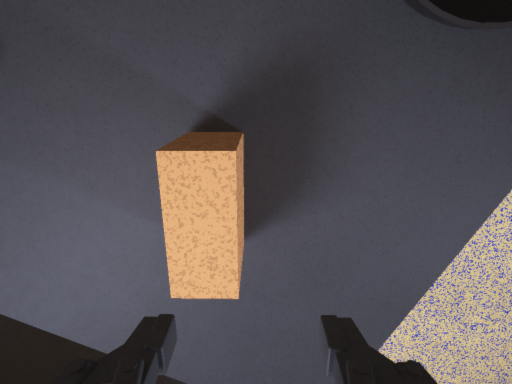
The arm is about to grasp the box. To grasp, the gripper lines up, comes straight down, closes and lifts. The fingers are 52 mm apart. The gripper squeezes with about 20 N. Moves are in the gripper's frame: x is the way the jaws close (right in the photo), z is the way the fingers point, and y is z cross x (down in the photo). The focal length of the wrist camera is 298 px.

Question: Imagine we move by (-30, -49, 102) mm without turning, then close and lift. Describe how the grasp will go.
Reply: It's held firmly, and lifts cleanly.
